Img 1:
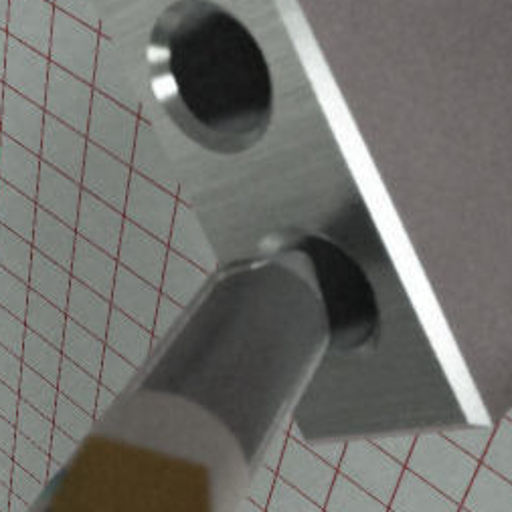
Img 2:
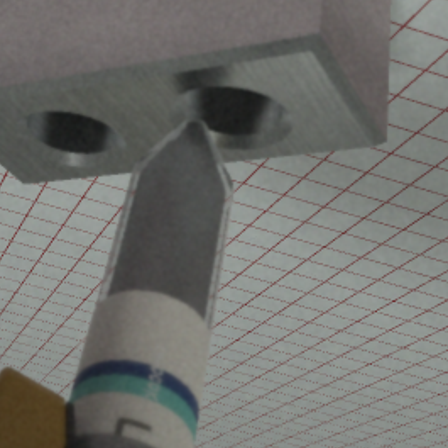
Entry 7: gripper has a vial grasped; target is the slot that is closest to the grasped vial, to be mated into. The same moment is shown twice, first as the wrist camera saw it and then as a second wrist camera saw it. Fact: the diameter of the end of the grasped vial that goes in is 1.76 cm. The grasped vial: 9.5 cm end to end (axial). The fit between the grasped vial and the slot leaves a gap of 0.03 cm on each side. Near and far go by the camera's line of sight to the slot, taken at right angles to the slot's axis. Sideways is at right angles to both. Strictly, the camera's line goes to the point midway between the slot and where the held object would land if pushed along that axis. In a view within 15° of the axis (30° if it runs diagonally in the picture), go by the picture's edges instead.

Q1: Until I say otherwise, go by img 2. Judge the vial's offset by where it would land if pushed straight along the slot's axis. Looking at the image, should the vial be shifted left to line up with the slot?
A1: No
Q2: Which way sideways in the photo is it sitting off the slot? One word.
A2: left
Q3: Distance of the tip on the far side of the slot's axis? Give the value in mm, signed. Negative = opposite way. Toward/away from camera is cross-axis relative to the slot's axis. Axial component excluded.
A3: +1.1
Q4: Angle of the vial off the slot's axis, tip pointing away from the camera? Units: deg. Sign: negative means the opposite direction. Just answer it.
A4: +20
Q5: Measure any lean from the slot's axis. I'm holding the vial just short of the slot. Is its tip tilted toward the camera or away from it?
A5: Away from the camera.
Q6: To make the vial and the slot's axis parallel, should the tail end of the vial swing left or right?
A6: Right
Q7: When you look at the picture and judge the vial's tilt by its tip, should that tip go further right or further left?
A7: The tip should go further left.
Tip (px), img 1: [297, 265]
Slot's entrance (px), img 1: [314, 299]
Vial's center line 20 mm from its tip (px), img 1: [251, 336]
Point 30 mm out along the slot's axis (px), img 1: [171, 404]
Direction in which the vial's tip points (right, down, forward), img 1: [0.35, -0.42, 0.84]
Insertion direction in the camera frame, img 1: [0.64, -0.40, 0.65]
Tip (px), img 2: [194, 126]
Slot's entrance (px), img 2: [230, 119]
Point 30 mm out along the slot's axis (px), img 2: [211, 275]
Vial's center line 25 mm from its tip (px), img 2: [173, 224]
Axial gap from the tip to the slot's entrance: 1.9 mm
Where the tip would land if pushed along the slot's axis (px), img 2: [196, 118]
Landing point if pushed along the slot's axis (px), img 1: [306, 259]
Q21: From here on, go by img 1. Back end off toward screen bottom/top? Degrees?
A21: Toward screen bottom, 12°
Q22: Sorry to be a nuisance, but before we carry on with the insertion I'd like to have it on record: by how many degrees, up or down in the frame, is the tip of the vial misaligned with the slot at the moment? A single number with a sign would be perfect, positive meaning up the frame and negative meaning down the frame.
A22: +12°
